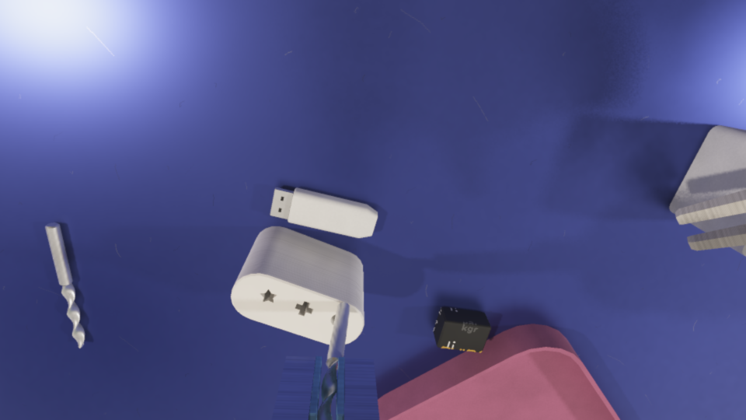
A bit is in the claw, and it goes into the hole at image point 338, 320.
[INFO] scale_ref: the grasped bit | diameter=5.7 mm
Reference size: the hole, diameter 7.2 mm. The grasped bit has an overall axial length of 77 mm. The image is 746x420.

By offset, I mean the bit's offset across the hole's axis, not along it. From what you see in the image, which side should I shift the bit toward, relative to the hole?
The left
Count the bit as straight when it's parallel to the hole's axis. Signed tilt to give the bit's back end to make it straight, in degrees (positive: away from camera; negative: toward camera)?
+4°
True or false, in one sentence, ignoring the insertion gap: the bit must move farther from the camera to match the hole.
True, it must move farther from the camera.
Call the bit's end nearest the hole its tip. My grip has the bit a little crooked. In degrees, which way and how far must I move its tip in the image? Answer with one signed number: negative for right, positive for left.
4°
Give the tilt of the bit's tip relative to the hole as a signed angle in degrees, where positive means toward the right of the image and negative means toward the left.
+4°
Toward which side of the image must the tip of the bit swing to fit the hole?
Left
